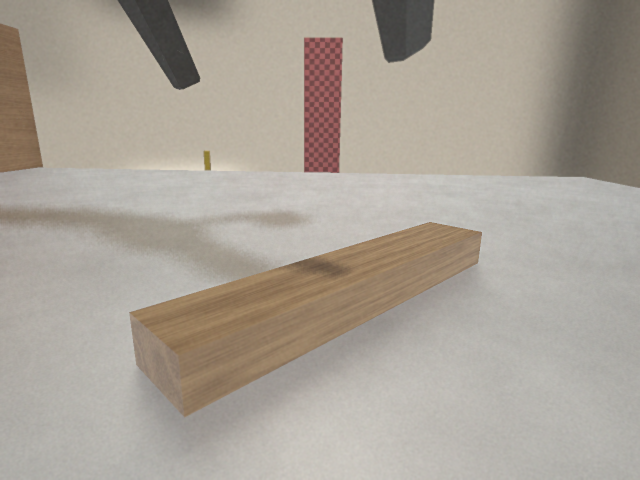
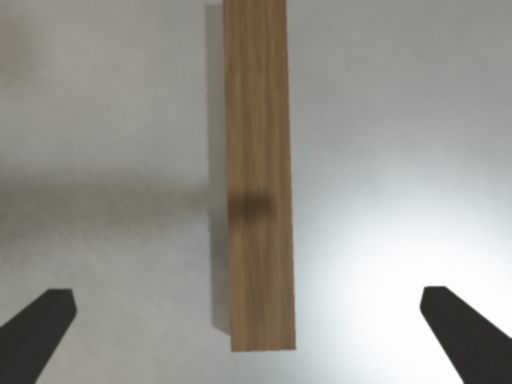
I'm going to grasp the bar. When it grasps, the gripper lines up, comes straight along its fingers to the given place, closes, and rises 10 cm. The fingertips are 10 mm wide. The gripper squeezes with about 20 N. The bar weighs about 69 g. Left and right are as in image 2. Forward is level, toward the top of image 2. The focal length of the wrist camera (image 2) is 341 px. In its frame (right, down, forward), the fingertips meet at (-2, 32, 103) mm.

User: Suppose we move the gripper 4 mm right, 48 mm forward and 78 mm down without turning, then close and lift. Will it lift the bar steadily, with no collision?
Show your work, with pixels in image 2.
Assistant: Open fingertips: (158, 166) and (353, 165)
Their height above the table: 13 mm
Way in: clear.
The fingers overlap it by 9 mm from their tips.
Width at the pads: 32 mm
Once gripped, the pads press on it head-on.
Weight: about 69 g
Center of mass: (258, 174)
The pads can hold that.
Answer: Yes

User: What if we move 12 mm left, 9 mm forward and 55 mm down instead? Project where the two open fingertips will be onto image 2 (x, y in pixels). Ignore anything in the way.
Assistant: (110, 245) and (335, 244)

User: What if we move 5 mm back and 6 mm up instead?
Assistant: (63, 324) and (431, 320)

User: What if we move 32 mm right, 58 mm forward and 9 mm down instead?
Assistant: (188, 115) and (499, 115)

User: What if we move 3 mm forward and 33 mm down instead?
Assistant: (116, 268) and (377, 266)

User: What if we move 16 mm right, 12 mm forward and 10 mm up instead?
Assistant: (114, 264) and (494, 261)

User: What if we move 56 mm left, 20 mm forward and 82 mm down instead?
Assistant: (47, 219) and (241, 218)
